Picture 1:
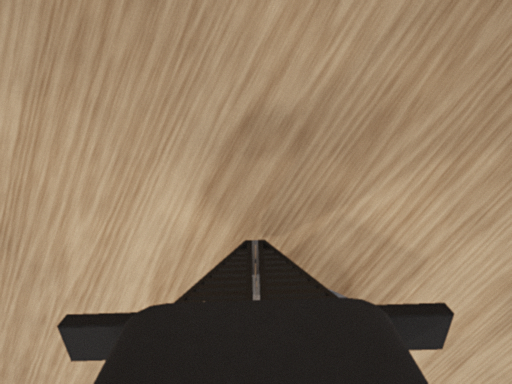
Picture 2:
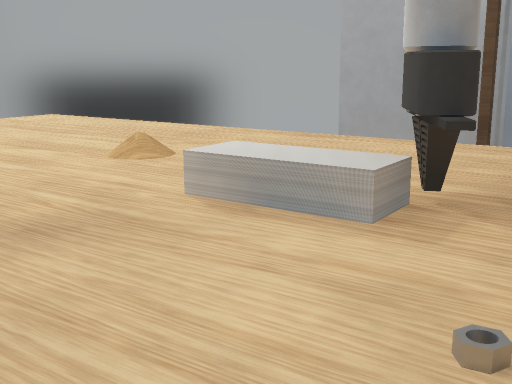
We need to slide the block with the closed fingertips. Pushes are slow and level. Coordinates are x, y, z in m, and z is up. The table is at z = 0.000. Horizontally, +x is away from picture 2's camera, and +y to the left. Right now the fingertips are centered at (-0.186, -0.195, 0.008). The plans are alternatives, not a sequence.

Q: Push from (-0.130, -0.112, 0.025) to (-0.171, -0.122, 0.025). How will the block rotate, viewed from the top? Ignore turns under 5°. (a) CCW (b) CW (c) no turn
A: b

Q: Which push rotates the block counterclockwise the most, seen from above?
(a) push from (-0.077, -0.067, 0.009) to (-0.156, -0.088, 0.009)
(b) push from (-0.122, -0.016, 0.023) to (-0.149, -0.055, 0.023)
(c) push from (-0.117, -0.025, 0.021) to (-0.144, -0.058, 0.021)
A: (a)

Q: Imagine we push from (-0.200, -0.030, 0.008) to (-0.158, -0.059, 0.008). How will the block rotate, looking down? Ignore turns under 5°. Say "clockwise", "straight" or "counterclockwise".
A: clockwise

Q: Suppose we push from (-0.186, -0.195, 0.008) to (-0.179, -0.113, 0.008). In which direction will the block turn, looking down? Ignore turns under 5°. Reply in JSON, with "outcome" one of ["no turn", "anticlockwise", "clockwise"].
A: {"outcome": "clockwise"}

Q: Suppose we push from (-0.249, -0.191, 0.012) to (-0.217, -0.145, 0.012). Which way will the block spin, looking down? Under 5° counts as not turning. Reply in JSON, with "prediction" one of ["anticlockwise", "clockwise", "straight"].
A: {"prediction": "straight"}

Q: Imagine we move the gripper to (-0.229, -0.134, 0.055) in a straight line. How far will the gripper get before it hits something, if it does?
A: About 0.015 m

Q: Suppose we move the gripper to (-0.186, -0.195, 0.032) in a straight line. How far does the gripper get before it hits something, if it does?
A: All the way

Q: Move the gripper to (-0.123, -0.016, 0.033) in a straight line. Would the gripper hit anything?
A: Yes.
